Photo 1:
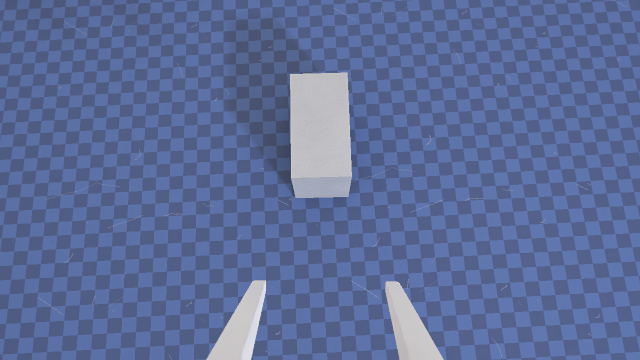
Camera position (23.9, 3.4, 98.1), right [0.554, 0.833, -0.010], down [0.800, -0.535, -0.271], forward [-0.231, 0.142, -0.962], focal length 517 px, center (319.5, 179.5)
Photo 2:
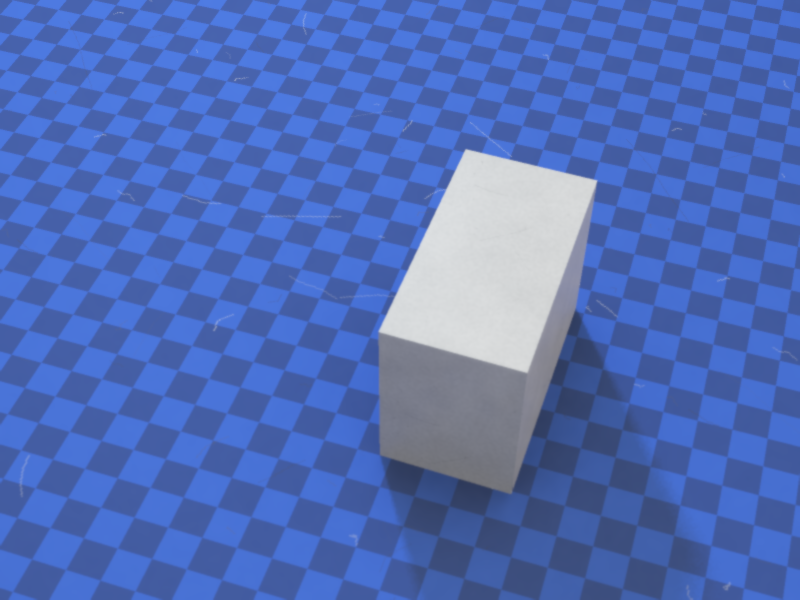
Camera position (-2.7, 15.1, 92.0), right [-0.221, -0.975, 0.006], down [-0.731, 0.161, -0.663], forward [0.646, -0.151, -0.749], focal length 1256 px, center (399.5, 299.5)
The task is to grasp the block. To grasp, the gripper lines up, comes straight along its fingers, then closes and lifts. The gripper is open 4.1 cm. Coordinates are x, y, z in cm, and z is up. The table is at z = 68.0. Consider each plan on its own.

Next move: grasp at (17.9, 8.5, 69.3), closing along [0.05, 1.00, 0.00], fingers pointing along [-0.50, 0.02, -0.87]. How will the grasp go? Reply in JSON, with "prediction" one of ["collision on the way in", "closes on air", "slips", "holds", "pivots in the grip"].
{"prediction": "slips"}

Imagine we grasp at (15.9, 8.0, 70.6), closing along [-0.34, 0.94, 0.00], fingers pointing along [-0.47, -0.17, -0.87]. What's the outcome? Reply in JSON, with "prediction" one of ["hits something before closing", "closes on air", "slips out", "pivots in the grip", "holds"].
{"prediction": "hits something before closing"}

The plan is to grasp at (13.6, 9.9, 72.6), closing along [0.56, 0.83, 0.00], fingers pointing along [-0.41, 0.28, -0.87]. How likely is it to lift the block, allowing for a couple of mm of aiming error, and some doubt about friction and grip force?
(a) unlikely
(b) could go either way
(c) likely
b
